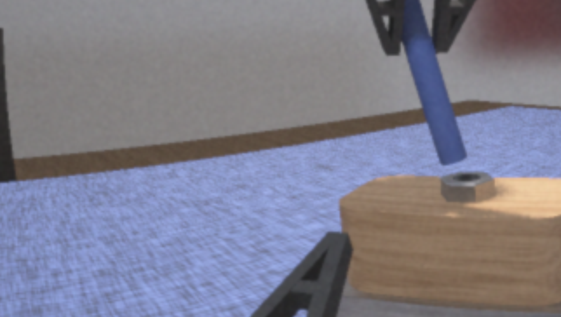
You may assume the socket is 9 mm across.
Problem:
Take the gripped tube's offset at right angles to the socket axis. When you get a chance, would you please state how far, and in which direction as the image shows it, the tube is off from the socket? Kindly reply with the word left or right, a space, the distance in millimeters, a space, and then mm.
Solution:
left 3.7 mm

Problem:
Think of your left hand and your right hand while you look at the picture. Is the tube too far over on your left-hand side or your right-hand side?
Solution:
It's too far over on the left-hand side.

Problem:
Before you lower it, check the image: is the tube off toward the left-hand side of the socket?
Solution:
Yes

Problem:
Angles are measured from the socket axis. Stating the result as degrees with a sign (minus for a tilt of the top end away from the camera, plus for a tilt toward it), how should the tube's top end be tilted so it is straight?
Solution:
-5°

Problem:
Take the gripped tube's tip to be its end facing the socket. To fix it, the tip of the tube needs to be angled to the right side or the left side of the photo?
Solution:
It needs to be angled to the left side.

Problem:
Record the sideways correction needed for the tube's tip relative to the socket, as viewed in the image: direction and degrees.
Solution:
Left, 14°

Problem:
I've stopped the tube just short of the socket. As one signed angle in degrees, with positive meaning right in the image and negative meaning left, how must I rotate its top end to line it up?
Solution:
14°
